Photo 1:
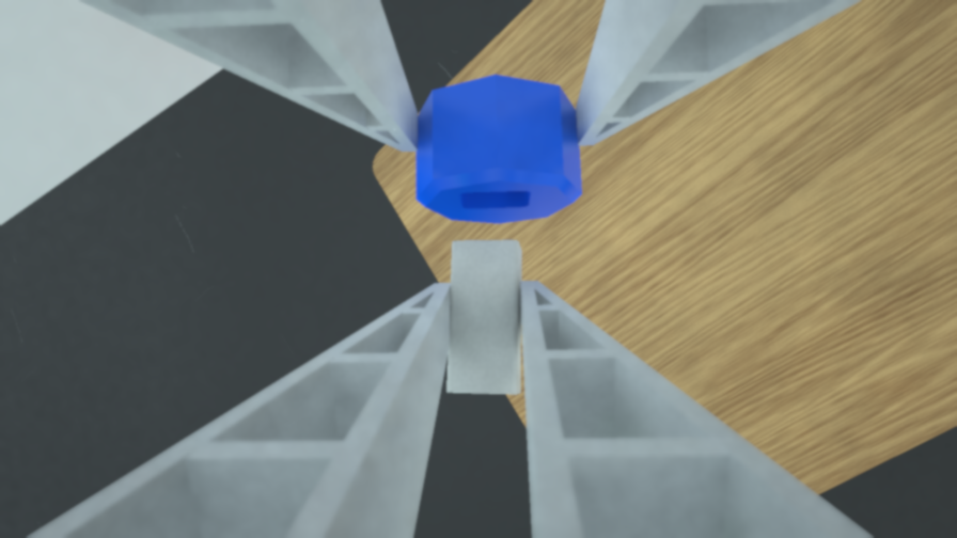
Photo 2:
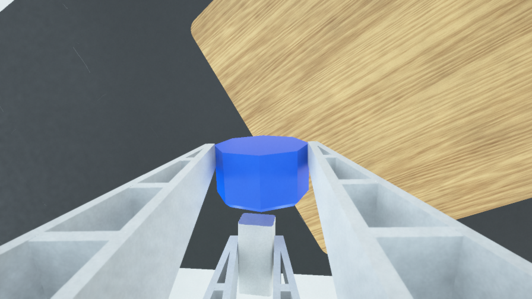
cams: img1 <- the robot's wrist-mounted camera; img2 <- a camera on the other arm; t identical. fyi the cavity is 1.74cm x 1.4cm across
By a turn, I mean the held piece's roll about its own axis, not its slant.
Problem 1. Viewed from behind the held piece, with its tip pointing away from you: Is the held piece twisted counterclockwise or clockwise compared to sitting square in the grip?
counterclockwise
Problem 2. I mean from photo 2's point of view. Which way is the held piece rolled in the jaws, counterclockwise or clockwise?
clockwise
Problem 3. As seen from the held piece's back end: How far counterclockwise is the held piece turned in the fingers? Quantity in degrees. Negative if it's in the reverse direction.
5.0
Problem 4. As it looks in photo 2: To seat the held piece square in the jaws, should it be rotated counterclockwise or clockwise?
counterclockwise
